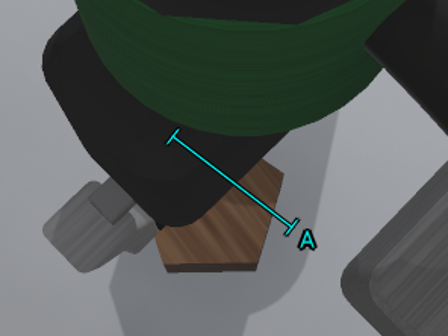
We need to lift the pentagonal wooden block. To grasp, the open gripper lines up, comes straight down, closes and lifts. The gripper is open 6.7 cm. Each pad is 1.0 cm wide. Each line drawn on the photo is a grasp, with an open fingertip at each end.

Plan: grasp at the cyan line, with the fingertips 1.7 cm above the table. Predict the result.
It's held firmly, and lifts cleanly.
